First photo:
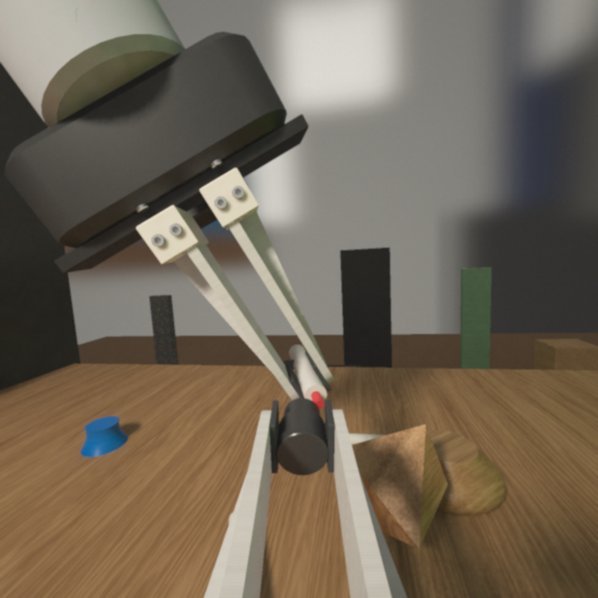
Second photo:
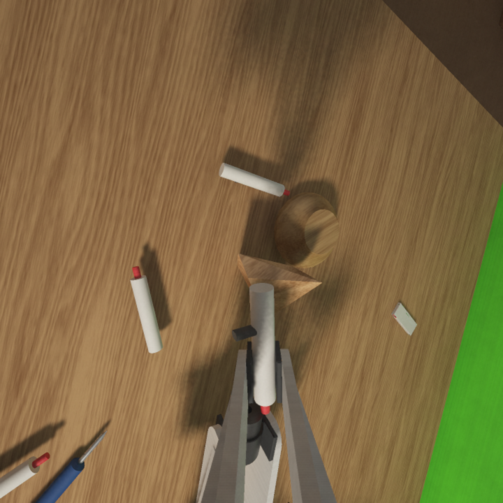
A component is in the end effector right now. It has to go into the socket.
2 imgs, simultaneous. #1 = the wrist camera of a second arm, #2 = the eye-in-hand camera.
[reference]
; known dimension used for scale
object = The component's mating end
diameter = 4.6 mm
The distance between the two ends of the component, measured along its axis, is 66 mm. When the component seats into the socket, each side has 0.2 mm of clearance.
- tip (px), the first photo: (319,404)
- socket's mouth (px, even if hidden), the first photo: (301,413)
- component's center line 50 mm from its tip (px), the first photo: (301,361)
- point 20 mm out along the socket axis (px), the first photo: (301,388)
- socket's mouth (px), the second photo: (247,409)
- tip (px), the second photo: (265,410)
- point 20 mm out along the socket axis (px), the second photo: (252,375)
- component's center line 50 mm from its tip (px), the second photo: (262,320)
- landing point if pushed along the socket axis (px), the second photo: (265,411)
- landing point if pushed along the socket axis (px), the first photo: (319,405)
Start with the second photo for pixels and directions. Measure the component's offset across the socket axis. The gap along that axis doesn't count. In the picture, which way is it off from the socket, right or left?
right
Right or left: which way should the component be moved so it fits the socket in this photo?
left
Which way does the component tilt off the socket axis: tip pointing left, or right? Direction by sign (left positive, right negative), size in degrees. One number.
-10
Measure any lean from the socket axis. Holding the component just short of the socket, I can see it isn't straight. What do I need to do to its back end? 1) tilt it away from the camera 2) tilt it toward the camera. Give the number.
1
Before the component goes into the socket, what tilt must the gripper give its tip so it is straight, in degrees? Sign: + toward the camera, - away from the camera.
+2°
